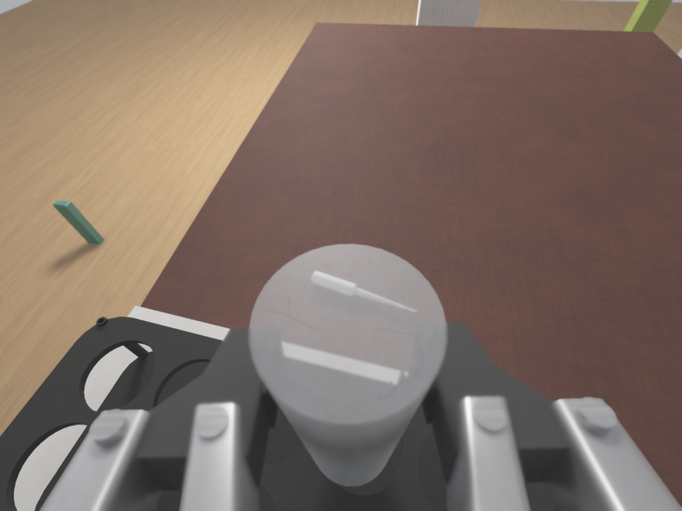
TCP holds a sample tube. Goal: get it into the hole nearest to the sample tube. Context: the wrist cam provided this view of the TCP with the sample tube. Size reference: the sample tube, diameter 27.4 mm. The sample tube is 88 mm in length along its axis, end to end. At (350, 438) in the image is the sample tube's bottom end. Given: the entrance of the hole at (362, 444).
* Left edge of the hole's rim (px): (321, 445)
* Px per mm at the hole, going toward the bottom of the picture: 3.1
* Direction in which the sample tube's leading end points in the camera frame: [0.03, 0.62, 0.78]
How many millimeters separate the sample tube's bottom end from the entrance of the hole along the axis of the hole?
Hard to tell when looking along the axis: roughly 0 to 15 mm. A look from the side would help.
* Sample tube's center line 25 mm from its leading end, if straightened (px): (350, 422)
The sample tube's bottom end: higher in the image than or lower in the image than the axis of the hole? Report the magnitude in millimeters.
0.4 mm higher
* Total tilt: 0°
